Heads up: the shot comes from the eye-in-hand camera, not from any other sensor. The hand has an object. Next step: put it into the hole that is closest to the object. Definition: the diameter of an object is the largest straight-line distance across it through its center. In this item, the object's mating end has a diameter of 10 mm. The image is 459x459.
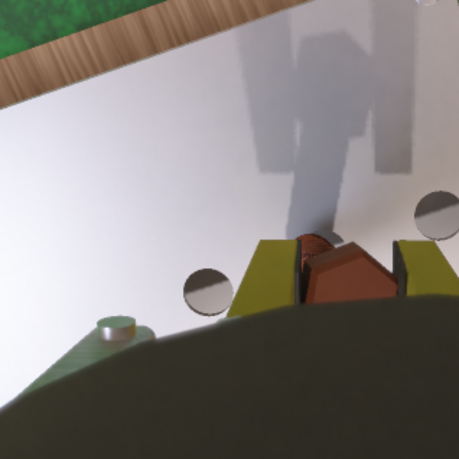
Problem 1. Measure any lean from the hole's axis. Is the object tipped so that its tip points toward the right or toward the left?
Its tip points toward the left.
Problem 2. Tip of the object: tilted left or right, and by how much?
Left by 10°
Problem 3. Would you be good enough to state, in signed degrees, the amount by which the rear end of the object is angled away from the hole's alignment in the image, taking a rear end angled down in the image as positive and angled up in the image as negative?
-4°
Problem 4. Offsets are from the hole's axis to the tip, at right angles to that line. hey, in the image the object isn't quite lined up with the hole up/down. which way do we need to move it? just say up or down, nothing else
down
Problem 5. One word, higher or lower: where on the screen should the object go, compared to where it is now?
lower
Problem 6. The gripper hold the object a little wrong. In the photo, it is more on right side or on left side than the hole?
Left side
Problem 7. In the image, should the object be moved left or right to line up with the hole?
Right
